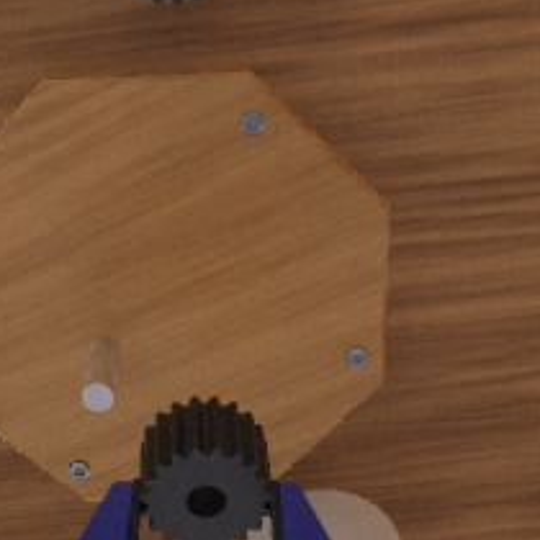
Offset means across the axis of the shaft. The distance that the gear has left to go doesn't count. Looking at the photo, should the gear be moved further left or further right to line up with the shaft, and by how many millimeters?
Further left, 19.7 mm
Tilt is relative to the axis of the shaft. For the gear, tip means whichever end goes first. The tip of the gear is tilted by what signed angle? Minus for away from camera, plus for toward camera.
+7°
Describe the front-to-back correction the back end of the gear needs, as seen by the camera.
Leaning toward the camera
